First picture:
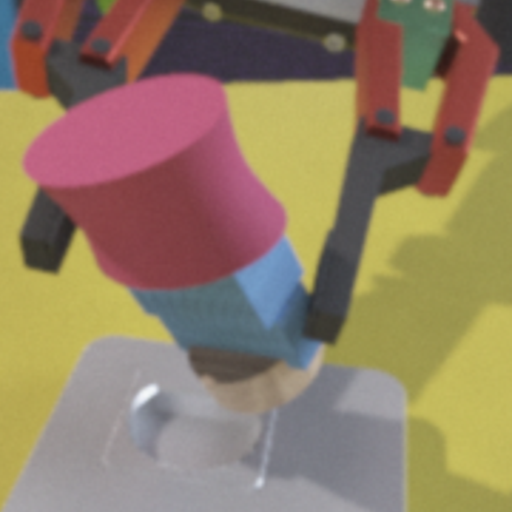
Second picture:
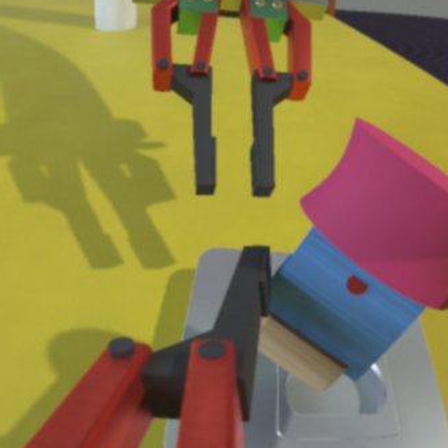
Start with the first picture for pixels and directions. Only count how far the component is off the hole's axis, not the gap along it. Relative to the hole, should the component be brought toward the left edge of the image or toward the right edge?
It should be brought toward the left edge.
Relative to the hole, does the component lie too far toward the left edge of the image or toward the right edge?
It lies too far toward the right edge.
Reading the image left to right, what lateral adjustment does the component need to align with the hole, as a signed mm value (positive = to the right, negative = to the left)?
-15.5 mm
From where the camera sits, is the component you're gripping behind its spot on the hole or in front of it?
In front
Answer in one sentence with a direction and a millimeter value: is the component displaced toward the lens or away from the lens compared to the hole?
It is displaced 1.2 mm toward the lens.
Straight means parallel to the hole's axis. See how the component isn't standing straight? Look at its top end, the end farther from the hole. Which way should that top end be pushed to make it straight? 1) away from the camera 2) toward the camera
1
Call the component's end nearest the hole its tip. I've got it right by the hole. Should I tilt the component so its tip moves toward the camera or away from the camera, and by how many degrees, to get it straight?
Tip toward the camera, 7°
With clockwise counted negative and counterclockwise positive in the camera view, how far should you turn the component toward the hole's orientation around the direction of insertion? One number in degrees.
+24°
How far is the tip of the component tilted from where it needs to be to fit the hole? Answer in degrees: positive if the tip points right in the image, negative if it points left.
+28°
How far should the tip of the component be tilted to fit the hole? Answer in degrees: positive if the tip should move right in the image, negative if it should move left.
-28°
